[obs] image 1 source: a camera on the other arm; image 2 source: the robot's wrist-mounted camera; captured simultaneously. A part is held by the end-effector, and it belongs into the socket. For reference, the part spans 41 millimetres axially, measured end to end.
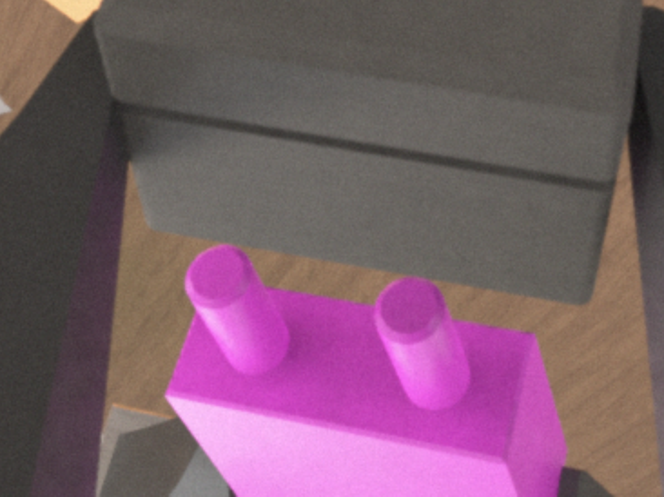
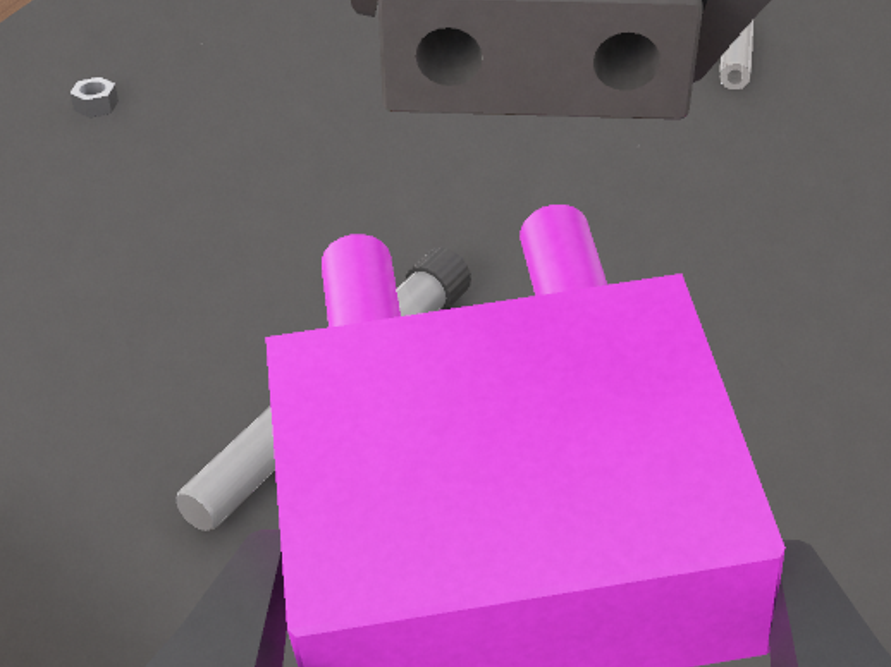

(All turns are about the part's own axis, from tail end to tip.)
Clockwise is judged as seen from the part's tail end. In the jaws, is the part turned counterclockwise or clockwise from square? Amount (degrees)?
counterclockwise, 3 degrees
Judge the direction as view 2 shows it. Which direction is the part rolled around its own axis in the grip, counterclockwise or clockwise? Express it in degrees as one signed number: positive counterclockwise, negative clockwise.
3
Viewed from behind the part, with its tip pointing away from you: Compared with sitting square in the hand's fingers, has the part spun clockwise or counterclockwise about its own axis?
counterclockwise
